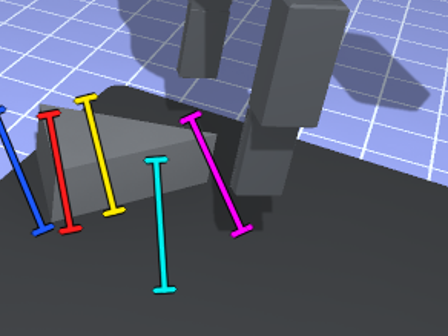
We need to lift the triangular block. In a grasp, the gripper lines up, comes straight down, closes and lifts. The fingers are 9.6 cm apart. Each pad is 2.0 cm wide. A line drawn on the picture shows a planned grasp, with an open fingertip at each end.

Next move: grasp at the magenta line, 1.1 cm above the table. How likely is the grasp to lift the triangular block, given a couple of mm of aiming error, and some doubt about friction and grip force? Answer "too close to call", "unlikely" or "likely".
likely
